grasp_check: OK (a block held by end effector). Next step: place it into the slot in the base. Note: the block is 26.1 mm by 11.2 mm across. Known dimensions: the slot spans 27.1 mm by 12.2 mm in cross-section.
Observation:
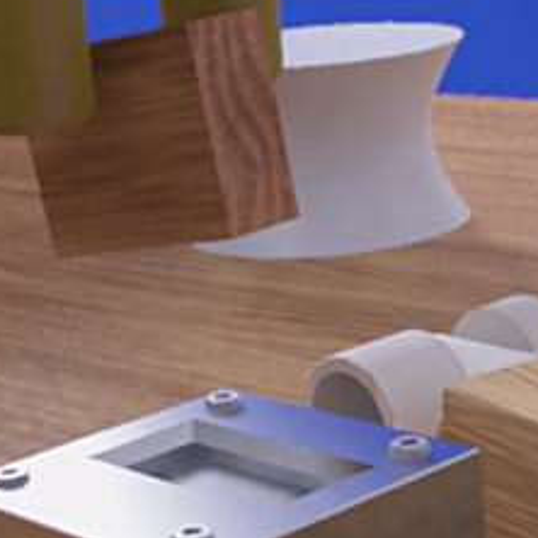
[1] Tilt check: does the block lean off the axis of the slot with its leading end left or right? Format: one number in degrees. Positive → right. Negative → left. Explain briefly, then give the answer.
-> Leading end at (175, 238)
20 mm back along its center line: (133, 51)
If it were straight, that would be at (153, 49)
The difference has a component of 19.6 px left
At about 9.61 px/mm, that's 19.6 / 9.61 = 2.0 mm
Its top leans asin(2.0 / 20) = 6° that way, so its leading end points right
Answer: 6
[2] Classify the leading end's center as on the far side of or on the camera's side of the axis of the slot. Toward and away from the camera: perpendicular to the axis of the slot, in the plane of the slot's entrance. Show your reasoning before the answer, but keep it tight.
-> Leading end at (175, 238), slot at (226, 461)
Gap along the axis ≈ 24.8 mm
Pushed straight in, it lands at (202, 455)
Its miss has a component of 9.4 px away from the camera
Scale that way ≈ 2.9 px/mm
Offset = 9.4 / 2.9 = 3.2 mm
Answer: Far side
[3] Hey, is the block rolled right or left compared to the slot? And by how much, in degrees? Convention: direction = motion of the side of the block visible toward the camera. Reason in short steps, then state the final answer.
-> Across its leading end, its midline runs from (91, 248) to (267, 228)
Matched to the slot, that would run from (105, 243) to (253, 232)
So it's rolled about 9° right
Answer: 9° right
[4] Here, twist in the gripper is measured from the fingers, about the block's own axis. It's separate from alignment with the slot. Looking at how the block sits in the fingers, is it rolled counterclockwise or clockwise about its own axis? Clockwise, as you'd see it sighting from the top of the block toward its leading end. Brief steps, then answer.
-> Across its leading end, its midline runs from (91, 248) to (267, 228)
Square in the fingers, that would run from (105, 243) to (253, 232)
So it's rolled about 9° counterclockwise
Answer: Counterclockwise
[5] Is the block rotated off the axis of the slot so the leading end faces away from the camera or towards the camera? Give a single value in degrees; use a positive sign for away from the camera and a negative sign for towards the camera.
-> -6
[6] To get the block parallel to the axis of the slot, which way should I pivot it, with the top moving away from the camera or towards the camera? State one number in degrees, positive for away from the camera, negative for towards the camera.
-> -6
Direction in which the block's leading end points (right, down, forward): [0.19, 0.94, 0.27]
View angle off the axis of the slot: 71°
